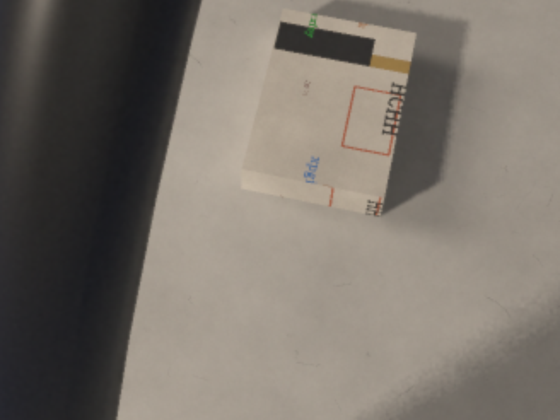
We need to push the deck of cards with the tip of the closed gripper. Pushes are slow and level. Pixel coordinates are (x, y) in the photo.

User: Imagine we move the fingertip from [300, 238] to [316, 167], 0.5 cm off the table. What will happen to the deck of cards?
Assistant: It slides along with almost no turn.
